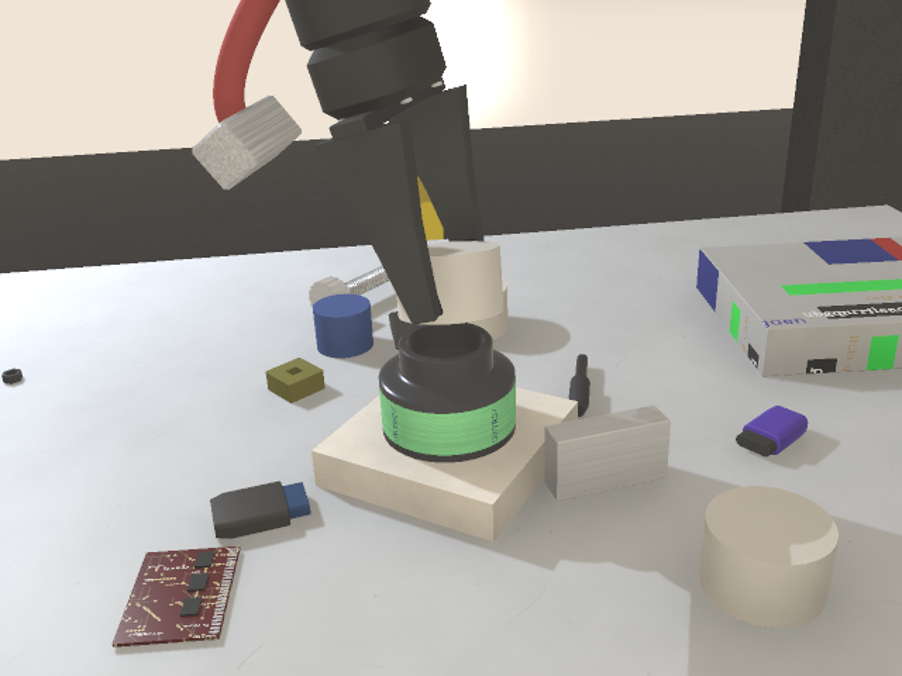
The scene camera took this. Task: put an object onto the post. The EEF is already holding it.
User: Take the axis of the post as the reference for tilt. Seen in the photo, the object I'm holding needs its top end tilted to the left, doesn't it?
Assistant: No

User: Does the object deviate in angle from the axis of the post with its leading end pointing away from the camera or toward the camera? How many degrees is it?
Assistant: Toward, 13°

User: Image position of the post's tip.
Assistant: (445, 340)

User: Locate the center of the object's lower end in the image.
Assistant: (451, 313)

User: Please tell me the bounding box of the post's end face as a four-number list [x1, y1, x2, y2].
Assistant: [400, 321, 490, 361]

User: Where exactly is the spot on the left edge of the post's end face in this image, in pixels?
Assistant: (400, 342)

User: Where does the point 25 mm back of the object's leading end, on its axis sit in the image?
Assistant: (447, 259)

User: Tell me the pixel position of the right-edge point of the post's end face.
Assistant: (490, 338)

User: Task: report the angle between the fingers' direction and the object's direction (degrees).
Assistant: 15°

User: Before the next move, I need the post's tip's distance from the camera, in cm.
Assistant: 41.8 cm

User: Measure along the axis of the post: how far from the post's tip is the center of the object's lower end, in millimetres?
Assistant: 13 mm

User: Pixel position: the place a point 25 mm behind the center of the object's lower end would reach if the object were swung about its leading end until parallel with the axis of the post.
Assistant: (448, 262)

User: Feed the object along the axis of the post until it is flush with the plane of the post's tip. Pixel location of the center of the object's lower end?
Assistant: (452, 338)

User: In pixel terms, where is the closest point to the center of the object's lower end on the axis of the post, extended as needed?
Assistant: (444, 315)
